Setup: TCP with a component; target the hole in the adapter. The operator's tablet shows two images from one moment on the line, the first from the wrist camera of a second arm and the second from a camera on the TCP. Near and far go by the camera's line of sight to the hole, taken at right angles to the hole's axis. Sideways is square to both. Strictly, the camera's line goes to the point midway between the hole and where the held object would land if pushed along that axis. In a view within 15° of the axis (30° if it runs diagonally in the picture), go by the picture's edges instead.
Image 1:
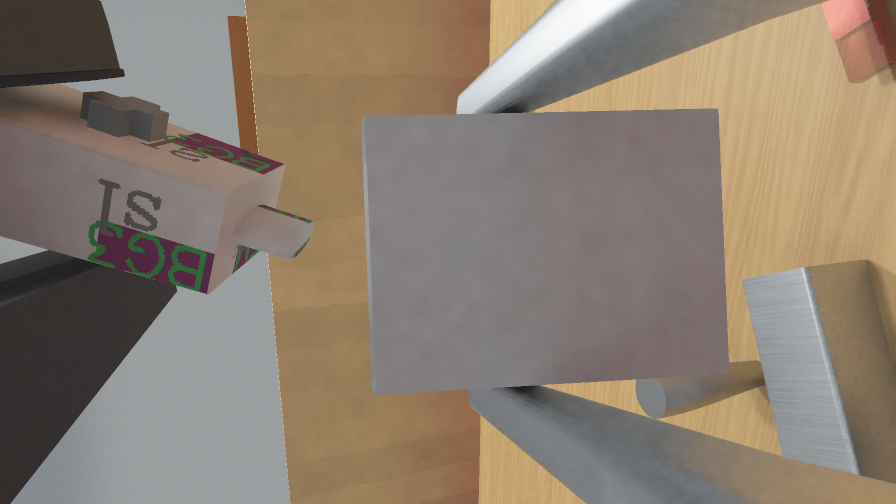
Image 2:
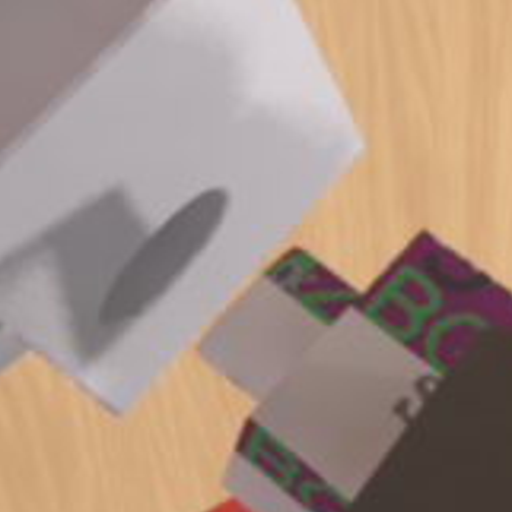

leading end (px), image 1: [302, 239]
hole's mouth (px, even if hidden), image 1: [370, 220]
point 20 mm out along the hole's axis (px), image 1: [222, 225]
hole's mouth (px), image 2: [166, 257]
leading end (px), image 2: [246, 296]
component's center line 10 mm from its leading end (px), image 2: [348, 375]
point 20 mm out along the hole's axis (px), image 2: [345, 387]
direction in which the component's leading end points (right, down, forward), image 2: [-0.79, -0.61, 0.04]
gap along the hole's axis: 9.6 mm
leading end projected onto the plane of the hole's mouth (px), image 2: [163, 235]
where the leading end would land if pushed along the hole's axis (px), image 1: [371, 237]
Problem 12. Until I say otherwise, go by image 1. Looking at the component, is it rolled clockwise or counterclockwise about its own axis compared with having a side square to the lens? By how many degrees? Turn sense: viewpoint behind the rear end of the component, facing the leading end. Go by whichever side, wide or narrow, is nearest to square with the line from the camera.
21° clockwise
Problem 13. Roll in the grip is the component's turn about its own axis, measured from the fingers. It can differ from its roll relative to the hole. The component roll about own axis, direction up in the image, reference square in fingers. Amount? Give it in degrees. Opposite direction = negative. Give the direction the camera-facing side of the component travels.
1
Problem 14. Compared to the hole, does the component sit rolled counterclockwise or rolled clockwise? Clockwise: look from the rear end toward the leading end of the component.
clockwise
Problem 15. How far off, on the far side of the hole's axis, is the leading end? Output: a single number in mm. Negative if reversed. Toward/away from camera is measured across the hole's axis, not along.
0.8
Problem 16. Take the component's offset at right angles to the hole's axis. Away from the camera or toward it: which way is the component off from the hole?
away
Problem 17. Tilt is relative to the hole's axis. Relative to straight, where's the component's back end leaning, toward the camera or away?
It's leaning away from the camera.
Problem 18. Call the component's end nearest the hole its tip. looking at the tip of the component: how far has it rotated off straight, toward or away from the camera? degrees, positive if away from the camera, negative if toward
-2°
